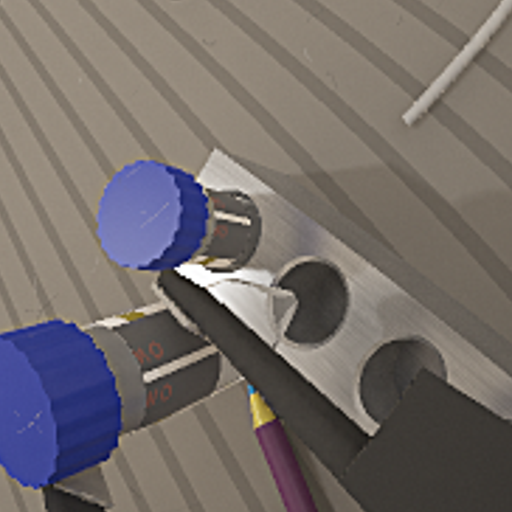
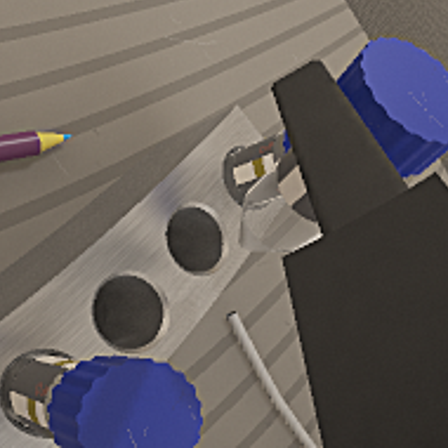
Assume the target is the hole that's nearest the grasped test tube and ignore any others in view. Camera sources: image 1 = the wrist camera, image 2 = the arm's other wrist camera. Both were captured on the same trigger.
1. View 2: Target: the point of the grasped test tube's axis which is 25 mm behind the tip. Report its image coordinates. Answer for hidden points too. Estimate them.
[286, 211]
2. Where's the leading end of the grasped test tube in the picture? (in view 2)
[247, 242]
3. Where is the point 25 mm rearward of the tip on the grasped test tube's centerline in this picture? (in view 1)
[228, 330]
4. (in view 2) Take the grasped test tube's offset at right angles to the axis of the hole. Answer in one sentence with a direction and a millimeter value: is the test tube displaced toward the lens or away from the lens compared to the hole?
It is displaced 1.8 mm toward the lens.
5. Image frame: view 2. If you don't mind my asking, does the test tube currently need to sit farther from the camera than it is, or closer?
farther
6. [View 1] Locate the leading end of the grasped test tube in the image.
[288, 301]
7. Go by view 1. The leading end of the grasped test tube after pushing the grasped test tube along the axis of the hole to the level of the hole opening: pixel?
[323, 301]
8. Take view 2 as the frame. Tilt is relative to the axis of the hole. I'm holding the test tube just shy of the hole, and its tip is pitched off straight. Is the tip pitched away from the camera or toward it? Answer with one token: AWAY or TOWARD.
AWAY
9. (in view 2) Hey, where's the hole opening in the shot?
[198, 238]
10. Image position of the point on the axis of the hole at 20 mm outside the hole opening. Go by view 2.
[237, 229]
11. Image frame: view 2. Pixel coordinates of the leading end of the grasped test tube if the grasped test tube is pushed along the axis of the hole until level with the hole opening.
[198, 253]
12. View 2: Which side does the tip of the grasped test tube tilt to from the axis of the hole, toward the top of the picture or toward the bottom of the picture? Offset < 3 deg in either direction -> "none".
Down
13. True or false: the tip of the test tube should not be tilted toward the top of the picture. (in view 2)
False
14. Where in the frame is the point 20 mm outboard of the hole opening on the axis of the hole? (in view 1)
[277, 302]
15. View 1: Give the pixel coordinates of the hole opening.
[306, 302]
